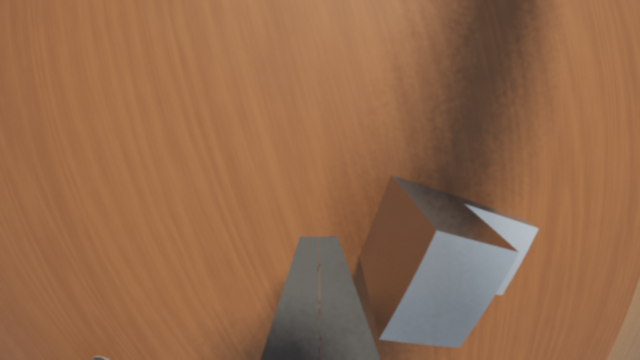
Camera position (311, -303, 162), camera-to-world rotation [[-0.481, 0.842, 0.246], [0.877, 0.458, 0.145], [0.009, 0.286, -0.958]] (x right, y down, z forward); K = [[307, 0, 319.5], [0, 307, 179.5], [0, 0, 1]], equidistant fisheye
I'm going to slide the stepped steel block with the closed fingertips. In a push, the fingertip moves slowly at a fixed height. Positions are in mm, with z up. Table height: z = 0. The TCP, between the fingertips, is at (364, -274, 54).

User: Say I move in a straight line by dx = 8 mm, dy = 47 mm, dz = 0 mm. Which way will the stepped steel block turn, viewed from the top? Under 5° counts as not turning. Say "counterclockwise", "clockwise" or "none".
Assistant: counterclockwise

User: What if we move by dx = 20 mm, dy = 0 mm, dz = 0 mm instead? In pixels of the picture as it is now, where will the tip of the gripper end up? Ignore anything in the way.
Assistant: (295, 281)

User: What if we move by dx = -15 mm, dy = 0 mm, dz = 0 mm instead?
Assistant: (336, 216)

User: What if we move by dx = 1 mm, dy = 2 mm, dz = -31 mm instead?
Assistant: (321, 219)

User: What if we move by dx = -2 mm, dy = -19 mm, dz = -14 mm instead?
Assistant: (283, 208)

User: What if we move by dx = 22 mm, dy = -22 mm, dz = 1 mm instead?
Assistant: (246, 265)
